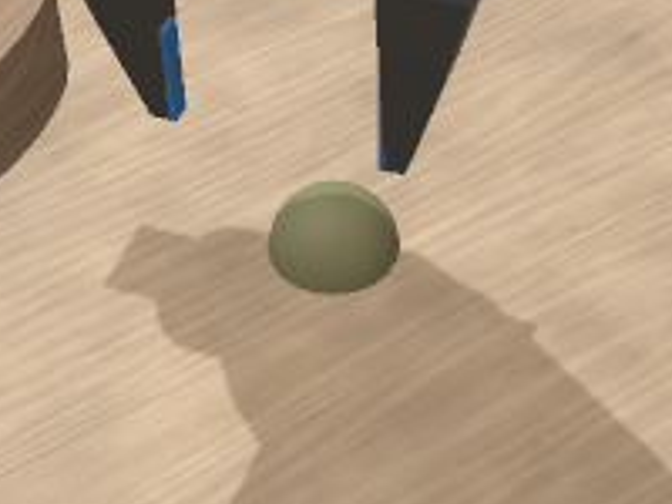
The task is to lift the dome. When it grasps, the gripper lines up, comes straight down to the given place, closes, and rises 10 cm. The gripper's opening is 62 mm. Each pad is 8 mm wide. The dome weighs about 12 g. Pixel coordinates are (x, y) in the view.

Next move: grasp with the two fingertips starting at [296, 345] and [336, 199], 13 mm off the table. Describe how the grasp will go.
A finger hits the dome on the way in.
